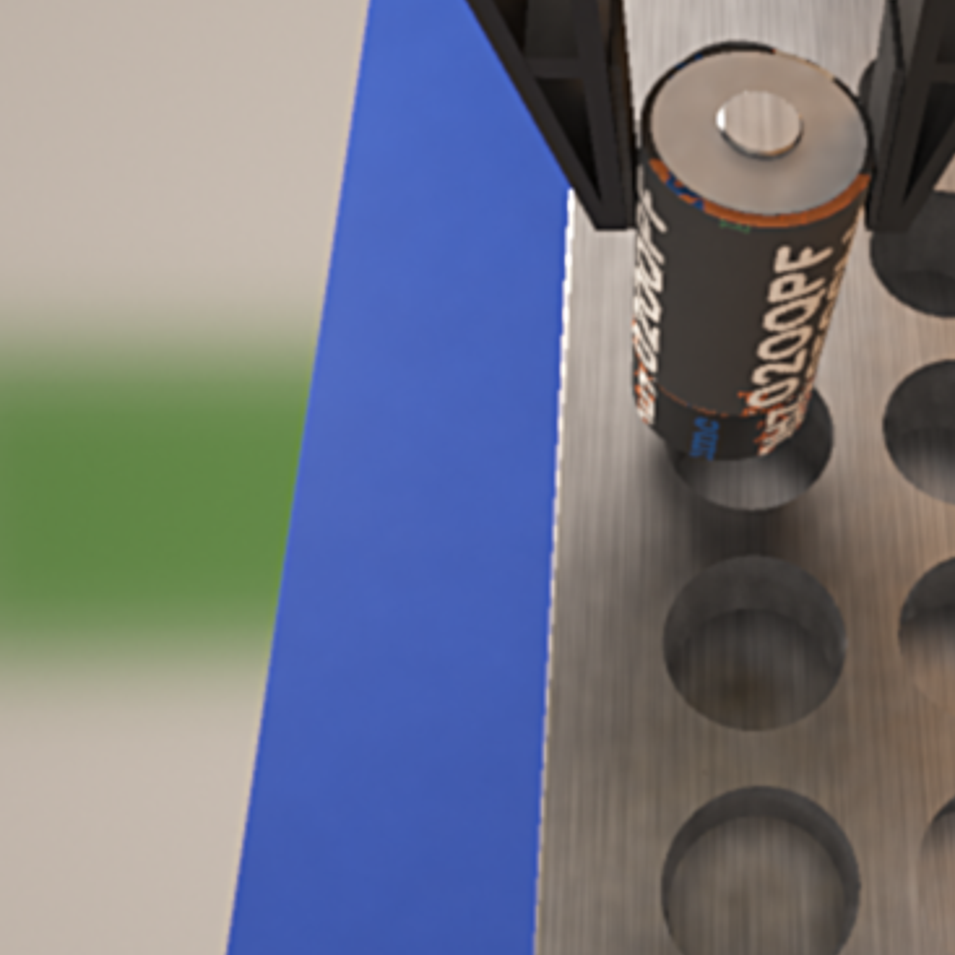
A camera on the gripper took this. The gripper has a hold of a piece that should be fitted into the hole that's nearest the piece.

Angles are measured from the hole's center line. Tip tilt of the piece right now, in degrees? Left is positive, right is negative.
+5.0°
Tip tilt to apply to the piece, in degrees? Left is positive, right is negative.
-5.0°
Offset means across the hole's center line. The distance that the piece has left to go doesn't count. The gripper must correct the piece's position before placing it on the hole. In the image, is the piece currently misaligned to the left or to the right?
To the left
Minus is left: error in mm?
-4.5 mm
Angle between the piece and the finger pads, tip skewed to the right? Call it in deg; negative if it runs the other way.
-5.1
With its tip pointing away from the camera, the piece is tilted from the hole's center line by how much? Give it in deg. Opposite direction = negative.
-2.6
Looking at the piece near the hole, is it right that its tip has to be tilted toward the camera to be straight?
No
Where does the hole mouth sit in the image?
x=749, y=432
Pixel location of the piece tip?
x=720, y=384
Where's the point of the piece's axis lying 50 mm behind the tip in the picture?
x=760, y=129
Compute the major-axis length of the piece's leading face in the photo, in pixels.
178 px
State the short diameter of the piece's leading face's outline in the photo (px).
148 px
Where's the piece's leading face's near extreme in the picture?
x=719, y=462
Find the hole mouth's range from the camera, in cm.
18.1 cm
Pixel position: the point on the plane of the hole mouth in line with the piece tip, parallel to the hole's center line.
x=720, y=422
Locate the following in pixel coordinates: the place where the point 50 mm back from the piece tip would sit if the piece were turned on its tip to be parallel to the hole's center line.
x=719, y=143
